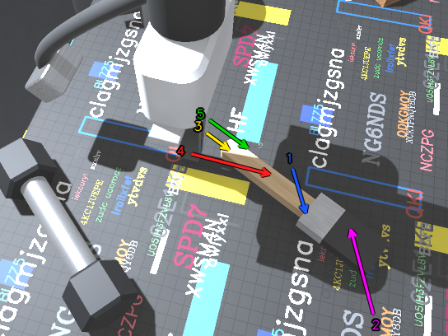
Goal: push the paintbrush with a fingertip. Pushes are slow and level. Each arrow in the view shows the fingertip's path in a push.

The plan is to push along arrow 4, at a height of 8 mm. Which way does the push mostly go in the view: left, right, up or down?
right

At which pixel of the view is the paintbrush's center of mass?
(306, 207)

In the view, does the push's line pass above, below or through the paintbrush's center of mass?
Above it

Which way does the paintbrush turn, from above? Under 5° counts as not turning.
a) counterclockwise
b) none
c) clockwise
c
